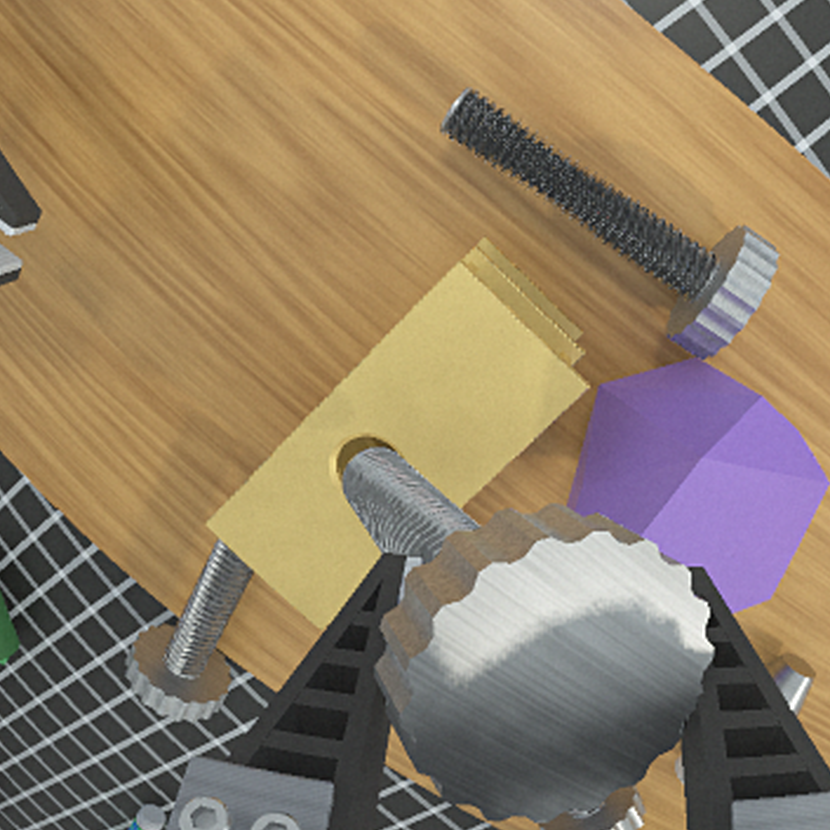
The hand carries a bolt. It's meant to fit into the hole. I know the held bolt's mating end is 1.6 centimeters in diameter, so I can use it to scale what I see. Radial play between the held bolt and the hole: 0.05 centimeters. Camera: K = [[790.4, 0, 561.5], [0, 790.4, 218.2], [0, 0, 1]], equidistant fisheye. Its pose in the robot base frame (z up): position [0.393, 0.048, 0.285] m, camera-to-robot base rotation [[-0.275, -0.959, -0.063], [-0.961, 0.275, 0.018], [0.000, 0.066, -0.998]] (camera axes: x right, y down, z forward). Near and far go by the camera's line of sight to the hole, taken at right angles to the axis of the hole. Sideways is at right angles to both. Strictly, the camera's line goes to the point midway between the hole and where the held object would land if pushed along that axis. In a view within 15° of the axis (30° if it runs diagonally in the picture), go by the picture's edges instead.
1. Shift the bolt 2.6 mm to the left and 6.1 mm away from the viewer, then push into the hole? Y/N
No. Tilt the bolt's rear end 17.7 degrees to the left and 20.1 degrees away from the viewer, pivoting on its tip. Then make that move, and slide it straight in.
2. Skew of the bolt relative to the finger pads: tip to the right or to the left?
left
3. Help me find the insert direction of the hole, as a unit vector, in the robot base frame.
[0.00, 0.00, -1.00]
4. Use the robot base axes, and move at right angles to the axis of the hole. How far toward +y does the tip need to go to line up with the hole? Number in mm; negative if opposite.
6.3
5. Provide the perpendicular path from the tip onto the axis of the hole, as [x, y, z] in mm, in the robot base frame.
[-2.1, 6.3, 0.0]
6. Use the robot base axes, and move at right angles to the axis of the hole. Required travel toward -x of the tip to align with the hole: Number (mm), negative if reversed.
2.1
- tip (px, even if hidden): (376, 481)
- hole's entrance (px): (368, 471)
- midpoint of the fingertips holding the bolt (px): (542, 588)
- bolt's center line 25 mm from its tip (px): (404, 514)
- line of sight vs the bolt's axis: 19.2 degrees
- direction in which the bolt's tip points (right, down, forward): [-0.43, 0.06, 0.90]
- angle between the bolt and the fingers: 38.3 degrees
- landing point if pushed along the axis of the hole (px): (389, 457)
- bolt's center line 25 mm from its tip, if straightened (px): (347, 530)
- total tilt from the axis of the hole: 26.5 degrees
